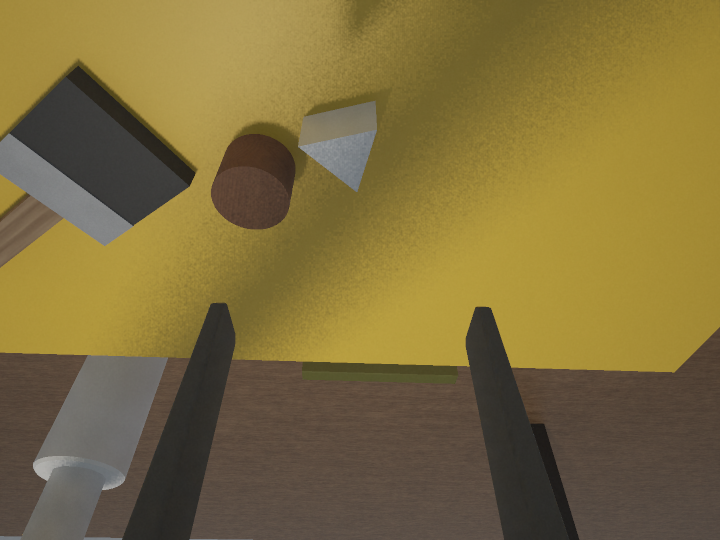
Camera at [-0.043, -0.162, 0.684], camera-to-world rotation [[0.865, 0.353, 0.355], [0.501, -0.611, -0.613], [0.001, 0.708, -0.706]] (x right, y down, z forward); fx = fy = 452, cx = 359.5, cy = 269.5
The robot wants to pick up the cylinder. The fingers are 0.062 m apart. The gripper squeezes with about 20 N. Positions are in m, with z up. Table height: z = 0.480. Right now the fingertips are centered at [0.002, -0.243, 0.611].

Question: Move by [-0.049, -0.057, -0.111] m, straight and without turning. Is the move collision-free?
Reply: No
